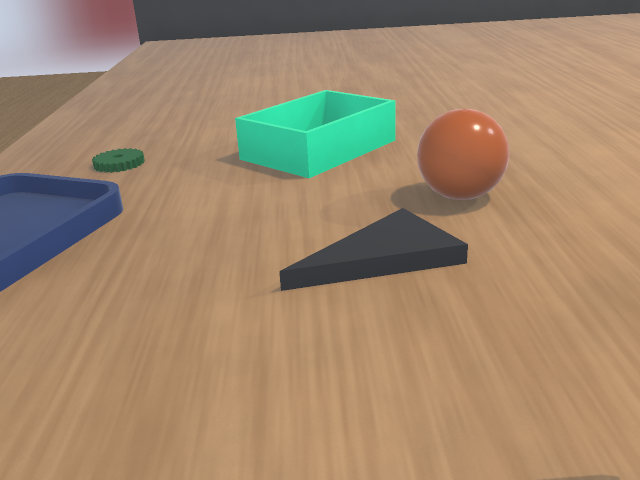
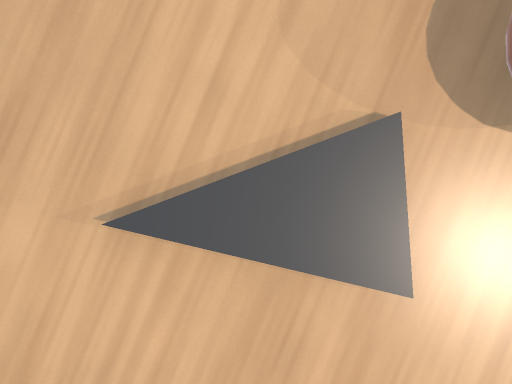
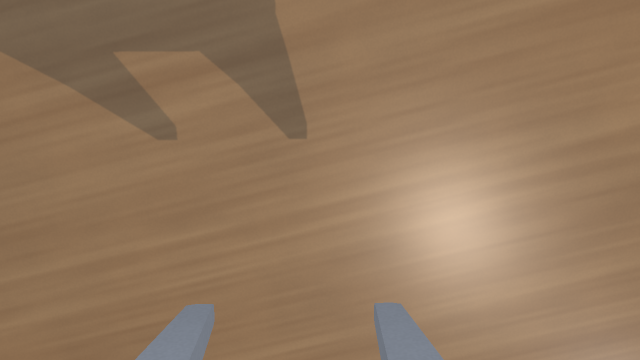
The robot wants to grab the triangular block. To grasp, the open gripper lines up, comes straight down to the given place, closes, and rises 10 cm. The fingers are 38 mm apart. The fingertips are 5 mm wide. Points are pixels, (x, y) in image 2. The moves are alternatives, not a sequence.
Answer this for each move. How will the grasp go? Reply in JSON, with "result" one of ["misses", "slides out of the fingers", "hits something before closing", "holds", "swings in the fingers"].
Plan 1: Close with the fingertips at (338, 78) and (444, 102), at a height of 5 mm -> {"result": "misses"}
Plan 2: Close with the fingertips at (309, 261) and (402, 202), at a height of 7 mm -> {"result": "hits something before closing"}
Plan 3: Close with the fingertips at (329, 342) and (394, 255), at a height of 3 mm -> {"result": "hits something before closing"}
